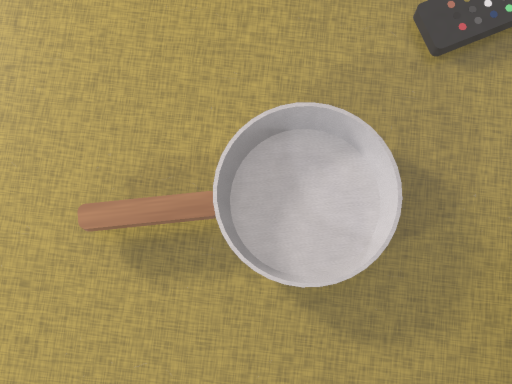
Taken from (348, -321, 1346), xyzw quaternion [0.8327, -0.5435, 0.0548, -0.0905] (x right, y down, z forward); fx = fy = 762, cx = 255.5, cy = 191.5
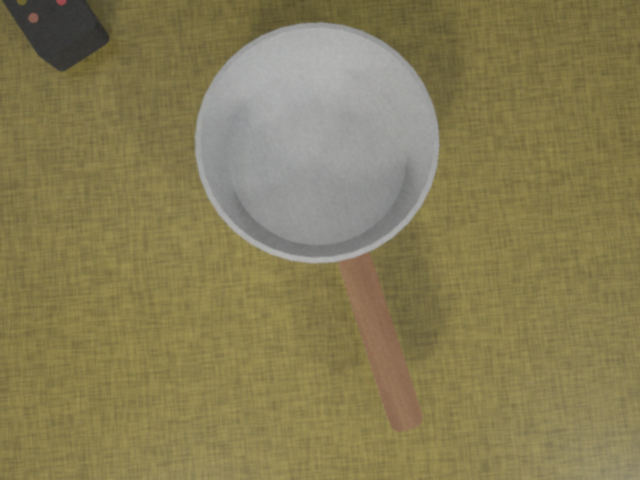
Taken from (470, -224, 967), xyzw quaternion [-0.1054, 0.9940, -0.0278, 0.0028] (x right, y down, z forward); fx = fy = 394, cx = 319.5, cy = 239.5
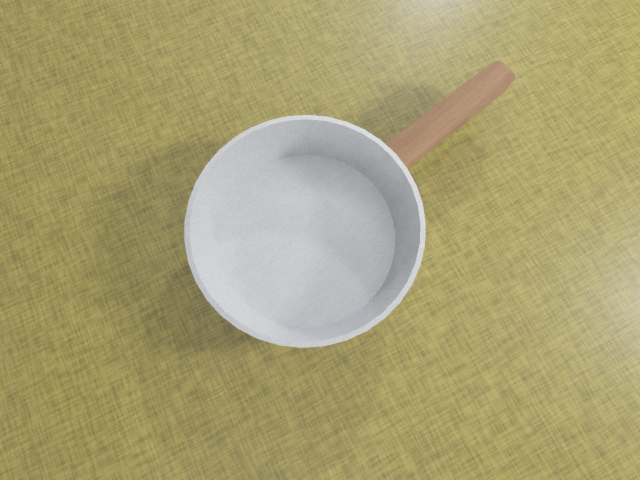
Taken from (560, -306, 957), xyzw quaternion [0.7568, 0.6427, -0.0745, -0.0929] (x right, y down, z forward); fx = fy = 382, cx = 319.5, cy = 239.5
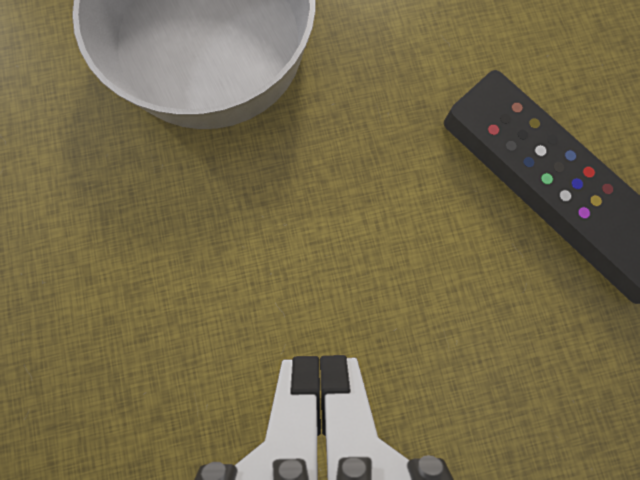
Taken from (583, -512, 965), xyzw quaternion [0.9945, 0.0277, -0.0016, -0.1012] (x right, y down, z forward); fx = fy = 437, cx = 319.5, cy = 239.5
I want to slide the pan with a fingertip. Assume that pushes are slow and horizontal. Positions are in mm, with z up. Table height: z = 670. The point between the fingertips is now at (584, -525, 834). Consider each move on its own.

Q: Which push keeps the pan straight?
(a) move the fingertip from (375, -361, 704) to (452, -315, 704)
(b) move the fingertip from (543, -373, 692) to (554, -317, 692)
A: (a)
